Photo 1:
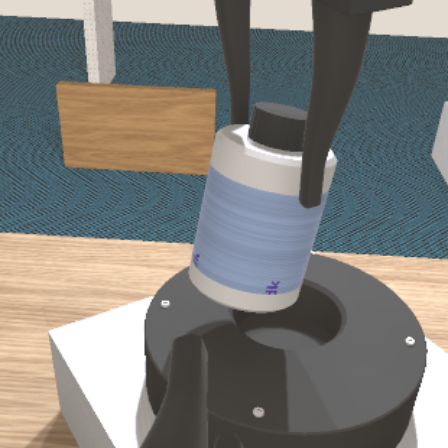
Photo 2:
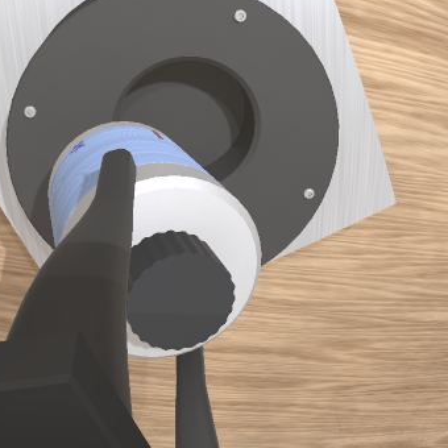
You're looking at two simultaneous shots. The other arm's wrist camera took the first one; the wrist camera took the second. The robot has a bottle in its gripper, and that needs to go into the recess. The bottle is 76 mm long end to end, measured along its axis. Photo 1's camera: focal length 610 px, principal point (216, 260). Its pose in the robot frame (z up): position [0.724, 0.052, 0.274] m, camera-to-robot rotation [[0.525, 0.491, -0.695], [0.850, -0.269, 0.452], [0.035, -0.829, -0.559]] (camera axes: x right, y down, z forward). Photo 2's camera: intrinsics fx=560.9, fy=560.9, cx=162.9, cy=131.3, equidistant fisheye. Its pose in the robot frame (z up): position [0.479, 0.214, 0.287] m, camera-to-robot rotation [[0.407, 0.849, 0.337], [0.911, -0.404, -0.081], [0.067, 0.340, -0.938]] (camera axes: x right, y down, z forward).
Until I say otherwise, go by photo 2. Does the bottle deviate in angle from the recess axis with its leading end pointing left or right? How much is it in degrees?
Left, 11°
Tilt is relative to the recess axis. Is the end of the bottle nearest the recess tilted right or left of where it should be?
left
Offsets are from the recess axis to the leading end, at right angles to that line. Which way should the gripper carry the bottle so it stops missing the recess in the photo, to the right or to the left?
It should carry it to the right.
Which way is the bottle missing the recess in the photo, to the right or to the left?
It's missing it to the left.
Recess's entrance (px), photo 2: (187, 130)
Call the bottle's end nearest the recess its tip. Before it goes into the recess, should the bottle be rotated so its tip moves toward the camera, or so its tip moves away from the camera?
It should be rotated so its tip moves toward the camera.
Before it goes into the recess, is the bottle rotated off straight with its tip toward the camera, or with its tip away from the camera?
It's rotated with its tip away from the camera.
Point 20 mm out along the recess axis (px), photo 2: (193, 150)
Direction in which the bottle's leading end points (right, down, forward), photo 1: [-0.19, 0.88, 0.43]
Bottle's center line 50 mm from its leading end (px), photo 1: (269, 175)
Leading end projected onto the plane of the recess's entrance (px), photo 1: (239, 329)
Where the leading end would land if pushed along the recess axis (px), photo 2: (120, 161)
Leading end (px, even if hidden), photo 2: (119, 190)
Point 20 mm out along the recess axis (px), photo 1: (291, 275)
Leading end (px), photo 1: (242, 285)
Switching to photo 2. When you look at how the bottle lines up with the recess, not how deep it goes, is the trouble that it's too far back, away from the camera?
Yes
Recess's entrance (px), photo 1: (287, 309)
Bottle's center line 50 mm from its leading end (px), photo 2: (153, 253)
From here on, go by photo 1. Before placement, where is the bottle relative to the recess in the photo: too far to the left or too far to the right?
It's too far to the left.
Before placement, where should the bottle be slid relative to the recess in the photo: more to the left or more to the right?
It should be slid more to the right.
